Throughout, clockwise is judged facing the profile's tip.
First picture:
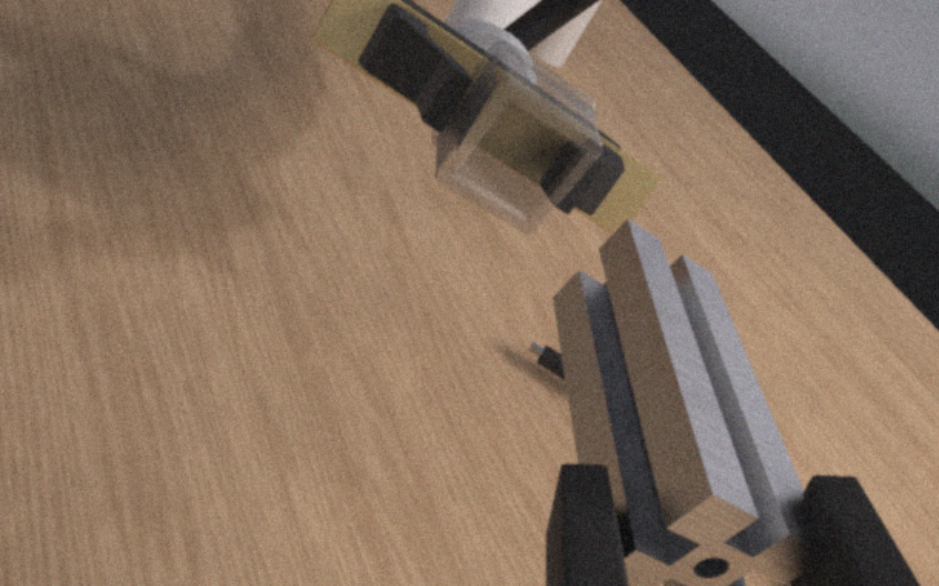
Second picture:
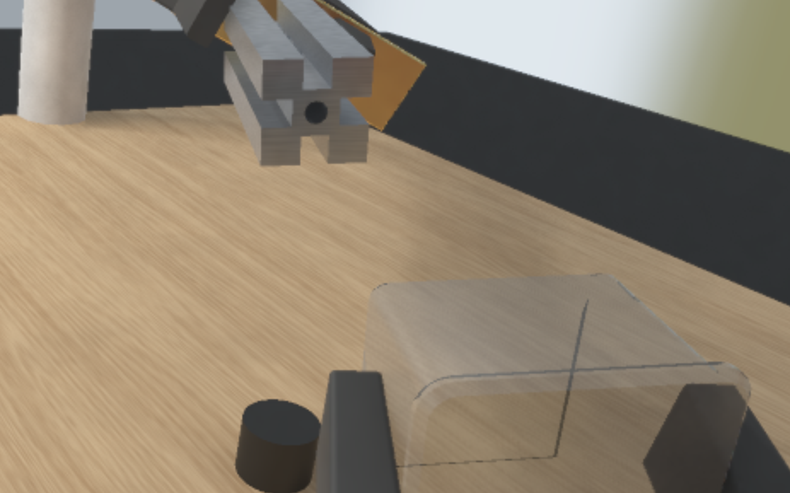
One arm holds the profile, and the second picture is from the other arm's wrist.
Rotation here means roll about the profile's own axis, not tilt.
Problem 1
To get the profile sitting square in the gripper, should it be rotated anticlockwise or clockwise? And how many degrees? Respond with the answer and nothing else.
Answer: clockwise, 31°
